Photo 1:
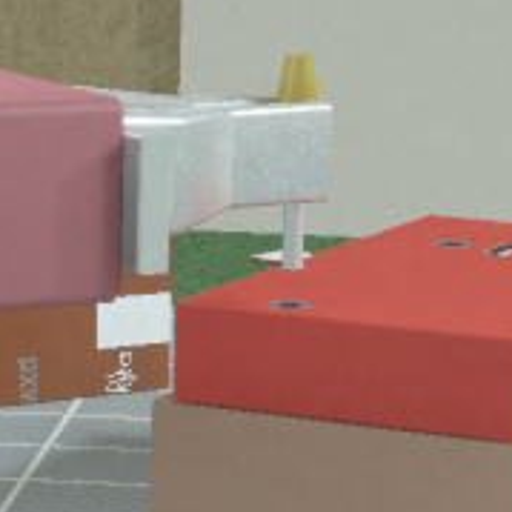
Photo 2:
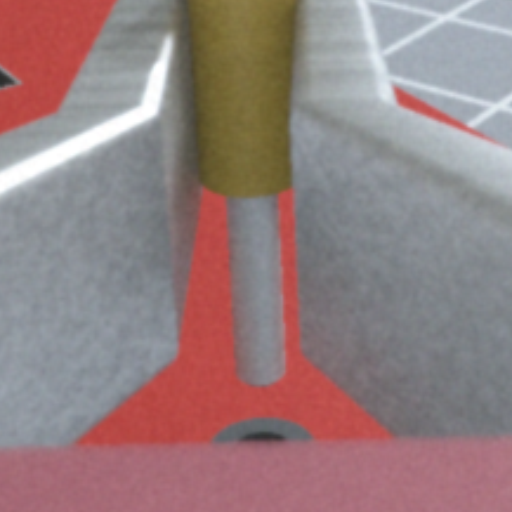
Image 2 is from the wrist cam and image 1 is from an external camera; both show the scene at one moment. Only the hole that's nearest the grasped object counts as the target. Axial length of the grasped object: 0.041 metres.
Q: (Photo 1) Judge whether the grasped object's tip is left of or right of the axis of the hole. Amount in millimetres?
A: right, 0.3 mm
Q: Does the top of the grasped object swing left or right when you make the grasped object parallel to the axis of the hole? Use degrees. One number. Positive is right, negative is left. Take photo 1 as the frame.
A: 0
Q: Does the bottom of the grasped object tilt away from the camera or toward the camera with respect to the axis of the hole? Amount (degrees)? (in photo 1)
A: 0°
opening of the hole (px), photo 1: [289, 305]
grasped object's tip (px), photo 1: [292, 270]
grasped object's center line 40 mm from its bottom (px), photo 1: [299, 63]
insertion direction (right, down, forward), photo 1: [-0.04, 0.99, 0.14]
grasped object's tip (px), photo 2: [260, 377]
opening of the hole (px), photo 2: [261, 449]
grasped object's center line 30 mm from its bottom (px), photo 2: [243, 25]
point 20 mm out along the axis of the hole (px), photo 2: [250, 230]
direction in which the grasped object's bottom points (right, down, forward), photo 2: [0.03, 0.93, 0.37]
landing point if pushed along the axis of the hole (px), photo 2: [264, 448]
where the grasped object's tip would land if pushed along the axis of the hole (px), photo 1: [291, 305]
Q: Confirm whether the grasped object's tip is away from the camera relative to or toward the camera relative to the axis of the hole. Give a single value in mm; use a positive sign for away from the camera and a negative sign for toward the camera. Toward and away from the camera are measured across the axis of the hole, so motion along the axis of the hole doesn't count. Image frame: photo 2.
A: 0.2
